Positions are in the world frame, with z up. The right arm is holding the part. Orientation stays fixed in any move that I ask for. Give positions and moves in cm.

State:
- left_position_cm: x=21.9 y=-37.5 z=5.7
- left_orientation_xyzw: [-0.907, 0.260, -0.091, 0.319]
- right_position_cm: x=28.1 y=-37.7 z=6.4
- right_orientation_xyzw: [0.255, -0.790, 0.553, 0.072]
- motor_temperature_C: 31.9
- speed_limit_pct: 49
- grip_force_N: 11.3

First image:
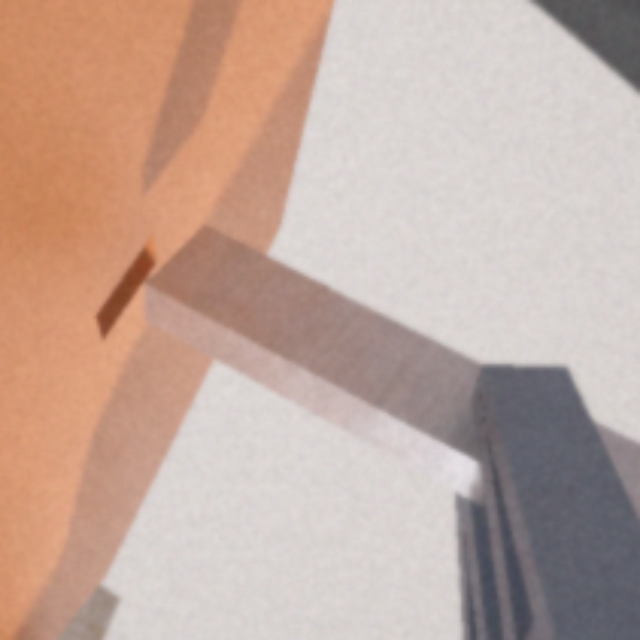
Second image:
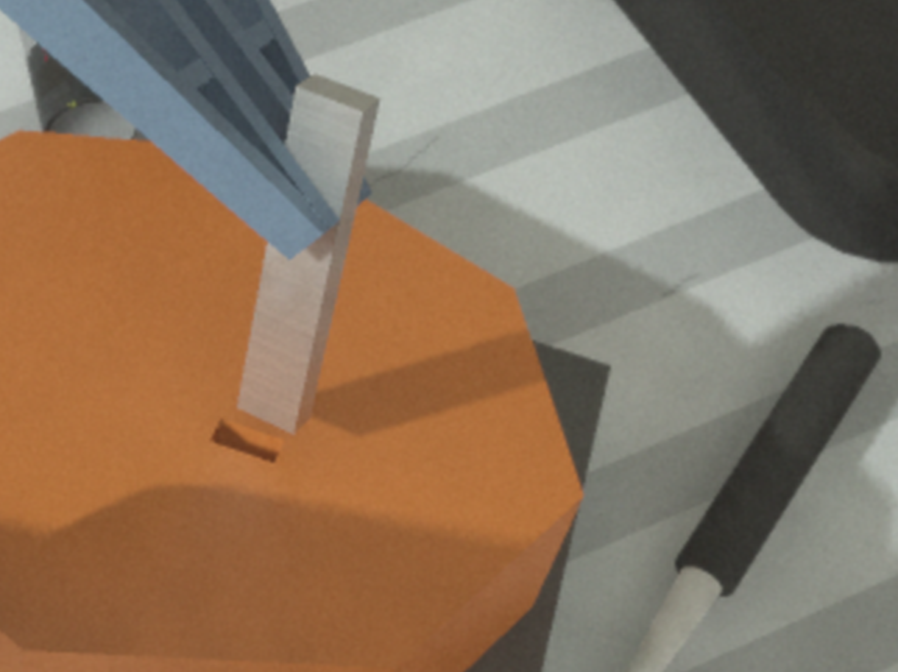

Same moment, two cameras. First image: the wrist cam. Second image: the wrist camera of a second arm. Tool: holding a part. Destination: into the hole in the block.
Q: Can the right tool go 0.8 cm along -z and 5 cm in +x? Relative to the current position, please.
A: x=5.0 y=0.0 z=-0.8
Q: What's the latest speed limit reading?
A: 49%
